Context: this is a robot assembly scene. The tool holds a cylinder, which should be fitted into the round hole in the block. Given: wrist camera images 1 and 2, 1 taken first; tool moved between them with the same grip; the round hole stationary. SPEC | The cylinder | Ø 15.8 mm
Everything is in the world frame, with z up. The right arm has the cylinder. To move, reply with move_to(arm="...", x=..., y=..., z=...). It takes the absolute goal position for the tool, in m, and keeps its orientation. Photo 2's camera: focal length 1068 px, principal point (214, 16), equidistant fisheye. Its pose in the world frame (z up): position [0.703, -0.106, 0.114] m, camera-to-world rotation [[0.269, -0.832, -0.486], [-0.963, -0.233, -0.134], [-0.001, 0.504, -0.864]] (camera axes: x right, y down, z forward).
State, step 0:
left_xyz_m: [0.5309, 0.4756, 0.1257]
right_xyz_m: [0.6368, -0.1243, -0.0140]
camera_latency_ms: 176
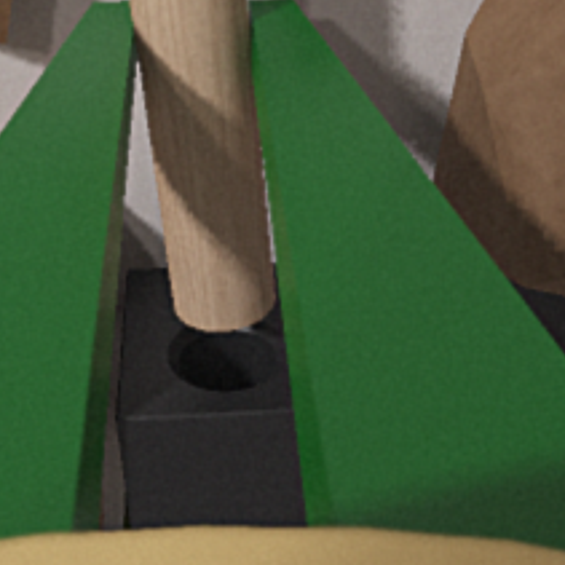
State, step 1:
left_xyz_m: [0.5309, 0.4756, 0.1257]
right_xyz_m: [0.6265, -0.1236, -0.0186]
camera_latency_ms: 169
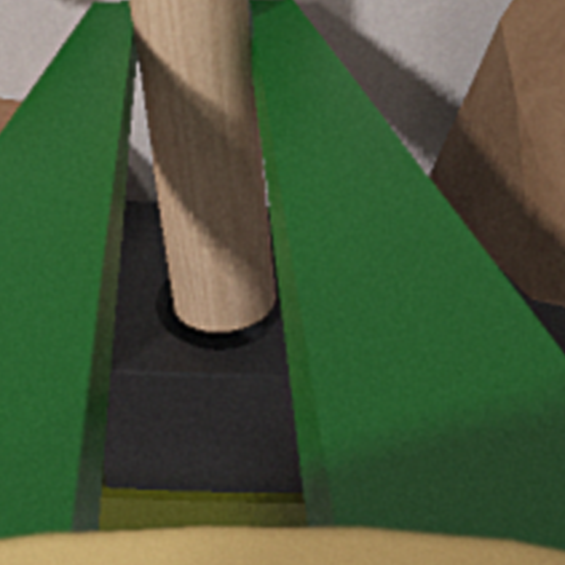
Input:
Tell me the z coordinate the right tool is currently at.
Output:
-0.0186 m
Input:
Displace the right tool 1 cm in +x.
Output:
move_to(arm="right", x=0.6365, y=-0.1236, z=-0.0186)
